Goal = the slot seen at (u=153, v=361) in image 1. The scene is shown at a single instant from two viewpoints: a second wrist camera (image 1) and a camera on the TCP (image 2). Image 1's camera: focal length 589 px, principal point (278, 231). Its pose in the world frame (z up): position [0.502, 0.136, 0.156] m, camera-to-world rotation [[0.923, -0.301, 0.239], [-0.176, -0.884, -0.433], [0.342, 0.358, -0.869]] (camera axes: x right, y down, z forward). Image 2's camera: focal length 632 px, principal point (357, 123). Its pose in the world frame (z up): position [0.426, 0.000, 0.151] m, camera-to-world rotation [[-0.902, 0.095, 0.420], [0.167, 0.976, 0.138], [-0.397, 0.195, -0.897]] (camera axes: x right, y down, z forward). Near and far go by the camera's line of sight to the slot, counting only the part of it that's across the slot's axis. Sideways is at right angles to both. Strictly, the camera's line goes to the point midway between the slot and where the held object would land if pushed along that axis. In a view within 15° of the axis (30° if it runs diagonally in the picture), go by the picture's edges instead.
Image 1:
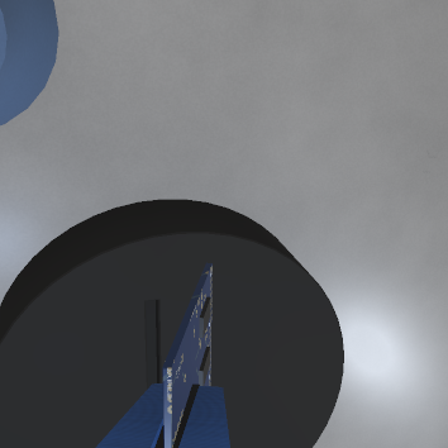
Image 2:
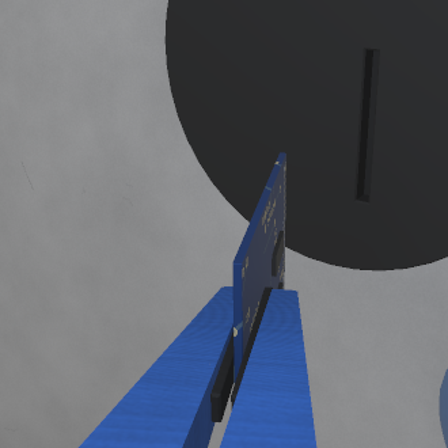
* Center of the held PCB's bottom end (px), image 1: (208, 332)
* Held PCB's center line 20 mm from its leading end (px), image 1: (196, 370)
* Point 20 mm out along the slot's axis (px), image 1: (164, 399)
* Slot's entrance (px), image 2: (366, 128)
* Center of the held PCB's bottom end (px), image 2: (282, 227)
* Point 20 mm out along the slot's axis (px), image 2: (335, 144)
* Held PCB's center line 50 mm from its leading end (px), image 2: (242, 353)
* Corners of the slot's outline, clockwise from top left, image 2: (365, 49), (378, 51), (367, 203), (355, 200)
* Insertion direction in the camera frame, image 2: [0.40, -0.20, 0.90]
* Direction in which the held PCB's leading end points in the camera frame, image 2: [0.03, -0.30, 0.95]
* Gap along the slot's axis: 24 mm
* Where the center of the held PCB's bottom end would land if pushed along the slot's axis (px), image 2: (324, 198)
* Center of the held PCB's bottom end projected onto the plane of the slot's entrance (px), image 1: (190, 292)

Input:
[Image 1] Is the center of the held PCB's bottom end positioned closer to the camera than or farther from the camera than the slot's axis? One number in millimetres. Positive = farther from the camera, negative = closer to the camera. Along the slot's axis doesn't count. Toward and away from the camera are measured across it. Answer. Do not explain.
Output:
-19

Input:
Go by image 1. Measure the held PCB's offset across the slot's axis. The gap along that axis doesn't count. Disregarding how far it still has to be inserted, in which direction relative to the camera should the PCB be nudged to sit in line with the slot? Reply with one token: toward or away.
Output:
away

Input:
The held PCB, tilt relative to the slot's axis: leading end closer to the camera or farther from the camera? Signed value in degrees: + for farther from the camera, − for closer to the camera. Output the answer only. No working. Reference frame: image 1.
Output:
10

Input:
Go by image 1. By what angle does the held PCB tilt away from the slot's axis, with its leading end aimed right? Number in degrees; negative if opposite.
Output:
20

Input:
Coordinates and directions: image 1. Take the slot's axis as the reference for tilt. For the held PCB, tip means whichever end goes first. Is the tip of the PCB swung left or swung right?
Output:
It's swung right.

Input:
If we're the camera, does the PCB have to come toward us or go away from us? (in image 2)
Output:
toward us

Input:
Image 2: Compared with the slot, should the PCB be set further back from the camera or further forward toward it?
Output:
Further forward

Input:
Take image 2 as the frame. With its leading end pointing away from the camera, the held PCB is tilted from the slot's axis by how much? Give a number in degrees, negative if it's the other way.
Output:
15

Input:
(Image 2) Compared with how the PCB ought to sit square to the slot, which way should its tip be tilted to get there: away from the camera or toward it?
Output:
Toward it
